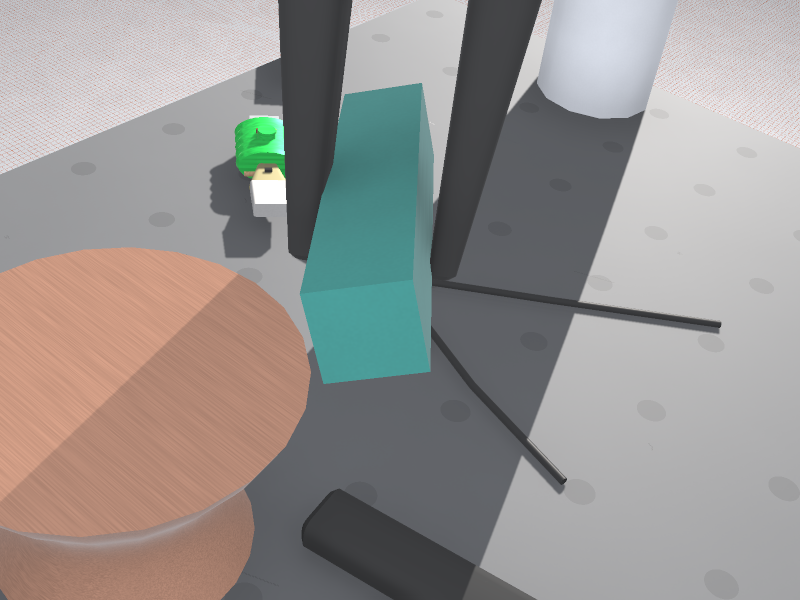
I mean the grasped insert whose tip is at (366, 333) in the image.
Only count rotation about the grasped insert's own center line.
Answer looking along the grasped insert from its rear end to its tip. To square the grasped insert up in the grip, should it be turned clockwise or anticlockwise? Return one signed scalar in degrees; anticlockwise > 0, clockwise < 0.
16
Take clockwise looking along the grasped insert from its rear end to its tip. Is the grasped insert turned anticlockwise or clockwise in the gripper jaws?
Clockwise
